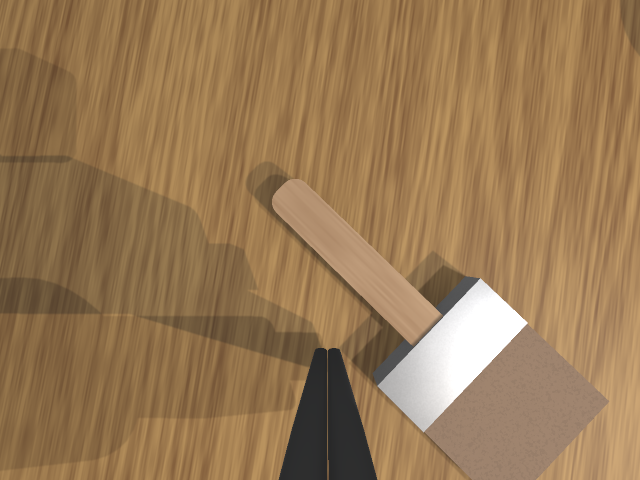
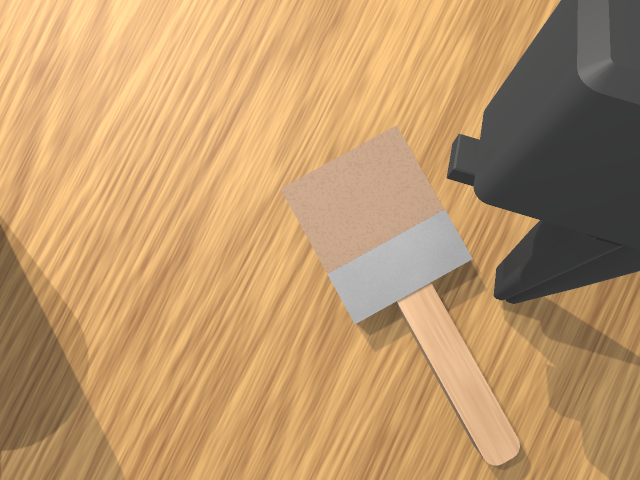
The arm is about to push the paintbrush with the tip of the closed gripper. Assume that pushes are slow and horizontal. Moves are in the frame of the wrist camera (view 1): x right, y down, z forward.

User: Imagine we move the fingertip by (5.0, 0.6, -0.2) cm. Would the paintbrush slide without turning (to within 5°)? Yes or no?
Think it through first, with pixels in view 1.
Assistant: The push goes from (327, 362) to (444, 377).
In view 1, it goes mostly right.
The center of mass is at (440, 343).
The push's line passes below the center of mass.
Pushing right, below the center of mass, turns it counterclockwise.
Answer: No
